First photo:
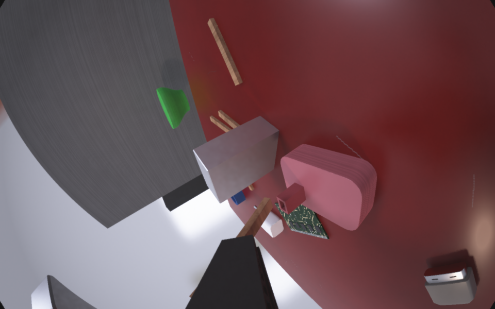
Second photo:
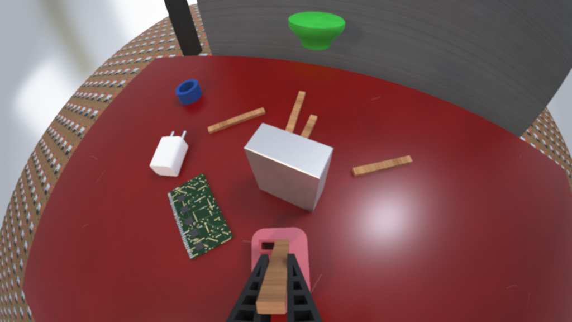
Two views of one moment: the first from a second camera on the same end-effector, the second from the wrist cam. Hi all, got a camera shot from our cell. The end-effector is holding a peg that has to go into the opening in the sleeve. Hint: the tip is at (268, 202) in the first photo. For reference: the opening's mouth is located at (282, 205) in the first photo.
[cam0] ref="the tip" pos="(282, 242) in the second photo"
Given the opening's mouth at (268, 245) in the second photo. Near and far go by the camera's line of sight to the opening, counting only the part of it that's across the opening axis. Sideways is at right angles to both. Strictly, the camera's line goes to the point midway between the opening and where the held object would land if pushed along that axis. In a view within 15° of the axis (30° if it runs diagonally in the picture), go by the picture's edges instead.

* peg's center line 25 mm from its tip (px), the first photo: (249, 231)
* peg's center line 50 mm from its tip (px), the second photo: (276, 275)
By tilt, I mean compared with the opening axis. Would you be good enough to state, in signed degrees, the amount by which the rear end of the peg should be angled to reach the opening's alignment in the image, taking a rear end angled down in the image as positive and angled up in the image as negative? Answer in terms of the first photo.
-18°
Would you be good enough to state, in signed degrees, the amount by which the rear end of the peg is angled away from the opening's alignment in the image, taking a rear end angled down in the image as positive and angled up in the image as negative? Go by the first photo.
+18°
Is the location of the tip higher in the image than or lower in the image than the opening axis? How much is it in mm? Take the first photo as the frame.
higher, 7.6 mm
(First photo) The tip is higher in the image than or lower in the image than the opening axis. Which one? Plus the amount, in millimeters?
higher, 7.6 mm
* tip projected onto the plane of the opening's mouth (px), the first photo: (279, 194)
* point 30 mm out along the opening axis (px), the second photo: (260, 237)
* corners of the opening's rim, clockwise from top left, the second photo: (261, 242), (274, 241), (274, 249), (261, 249)
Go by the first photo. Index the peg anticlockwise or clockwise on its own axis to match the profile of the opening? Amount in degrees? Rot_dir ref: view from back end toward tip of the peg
0 degrees
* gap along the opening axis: 9.1 mm
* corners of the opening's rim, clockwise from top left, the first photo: (278, 199), (283, 202), (286, 211), (281, 208)
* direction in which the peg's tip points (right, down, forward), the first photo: [0.51, -0.52, 0.69]
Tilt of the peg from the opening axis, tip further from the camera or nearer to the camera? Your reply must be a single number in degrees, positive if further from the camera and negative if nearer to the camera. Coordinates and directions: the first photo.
18
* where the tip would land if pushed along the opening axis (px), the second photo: (283, 245)
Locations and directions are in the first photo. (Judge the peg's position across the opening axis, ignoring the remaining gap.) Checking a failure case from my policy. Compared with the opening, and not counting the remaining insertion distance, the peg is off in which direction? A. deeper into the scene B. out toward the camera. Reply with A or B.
B
